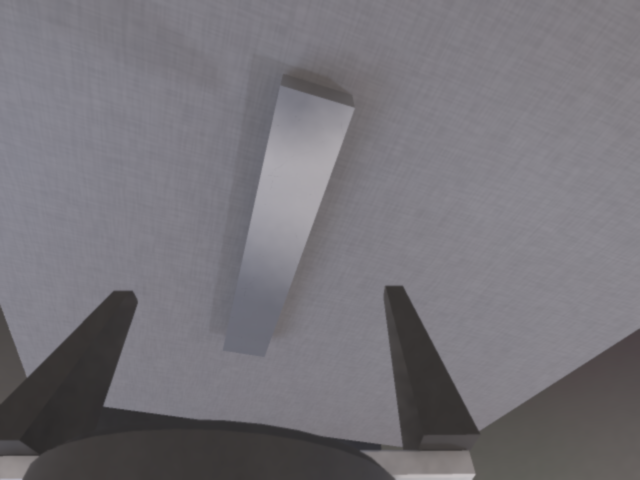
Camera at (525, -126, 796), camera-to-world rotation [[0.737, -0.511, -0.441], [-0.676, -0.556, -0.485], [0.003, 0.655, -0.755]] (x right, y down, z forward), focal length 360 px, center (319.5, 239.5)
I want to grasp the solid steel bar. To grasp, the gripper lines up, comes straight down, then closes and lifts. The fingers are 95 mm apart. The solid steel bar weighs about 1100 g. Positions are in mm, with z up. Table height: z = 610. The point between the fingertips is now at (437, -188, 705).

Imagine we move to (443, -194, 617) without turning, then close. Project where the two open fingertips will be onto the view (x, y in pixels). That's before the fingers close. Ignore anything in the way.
(210, 176) and (378, 172)

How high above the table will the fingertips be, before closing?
7 mm

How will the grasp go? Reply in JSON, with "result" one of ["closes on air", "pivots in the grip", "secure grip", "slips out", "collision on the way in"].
{"result": "pivots in the grip"}

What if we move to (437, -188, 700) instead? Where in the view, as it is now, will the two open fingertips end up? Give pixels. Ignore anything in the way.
(140, 285) and (382, 281)
